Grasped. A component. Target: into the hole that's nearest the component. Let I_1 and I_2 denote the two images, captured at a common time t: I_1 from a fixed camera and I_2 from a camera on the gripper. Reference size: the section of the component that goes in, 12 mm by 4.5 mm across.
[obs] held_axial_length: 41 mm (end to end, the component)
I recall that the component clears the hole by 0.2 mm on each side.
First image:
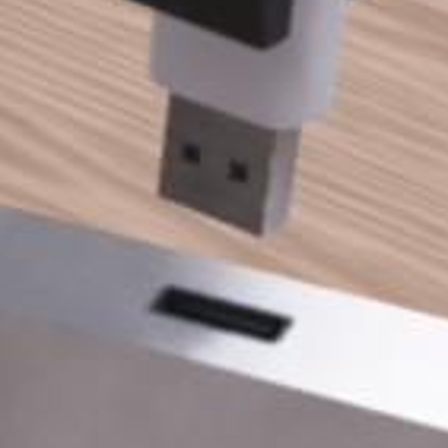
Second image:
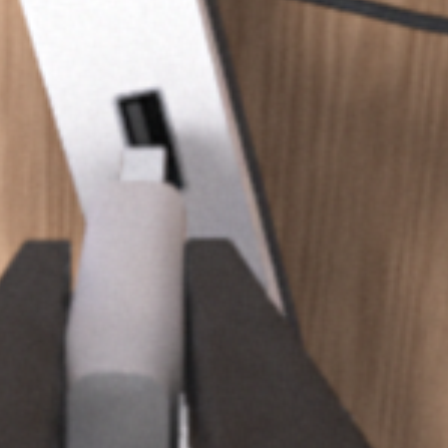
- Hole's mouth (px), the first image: [220, 314]
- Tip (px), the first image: [221, 210]
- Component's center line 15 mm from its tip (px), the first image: [241, 62]
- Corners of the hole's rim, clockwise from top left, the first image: [169, 287], [291, 319], [273, 343], [150, 310]
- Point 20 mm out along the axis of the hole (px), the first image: [243, 127]
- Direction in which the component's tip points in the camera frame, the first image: [-0.06, 0.82, 0.57]
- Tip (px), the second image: [144, 200]
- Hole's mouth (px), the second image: [150, 144]
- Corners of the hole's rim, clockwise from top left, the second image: [115, 99], [158, 88], [185, 188], [143, 198]
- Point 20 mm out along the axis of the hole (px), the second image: [151, 228]
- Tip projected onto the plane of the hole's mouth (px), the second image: [144, 158]
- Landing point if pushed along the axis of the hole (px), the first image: [210, 305]
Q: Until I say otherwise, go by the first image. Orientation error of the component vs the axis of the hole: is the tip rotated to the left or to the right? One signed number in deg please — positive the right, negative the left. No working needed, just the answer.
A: -1
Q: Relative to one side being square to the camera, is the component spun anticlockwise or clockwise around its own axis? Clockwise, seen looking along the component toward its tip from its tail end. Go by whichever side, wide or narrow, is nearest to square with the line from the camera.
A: Clockwise
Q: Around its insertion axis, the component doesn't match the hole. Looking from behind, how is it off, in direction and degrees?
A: Clockwise by 14°
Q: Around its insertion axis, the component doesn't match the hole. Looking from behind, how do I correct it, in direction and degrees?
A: Counter-clockwise by 14°
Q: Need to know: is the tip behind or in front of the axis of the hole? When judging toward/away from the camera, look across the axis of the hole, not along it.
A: Behind
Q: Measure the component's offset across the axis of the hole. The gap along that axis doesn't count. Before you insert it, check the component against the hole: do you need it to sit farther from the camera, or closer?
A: Closer
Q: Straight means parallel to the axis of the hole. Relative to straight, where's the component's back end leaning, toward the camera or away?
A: It's leaning away from the camera.
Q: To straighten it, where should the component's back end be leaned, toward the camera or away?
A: It should be leaned toward the camera.
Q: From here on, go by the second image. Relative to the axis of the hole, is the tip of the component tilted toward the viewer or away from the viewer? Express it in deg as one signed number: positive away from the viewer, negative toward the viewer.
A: -1
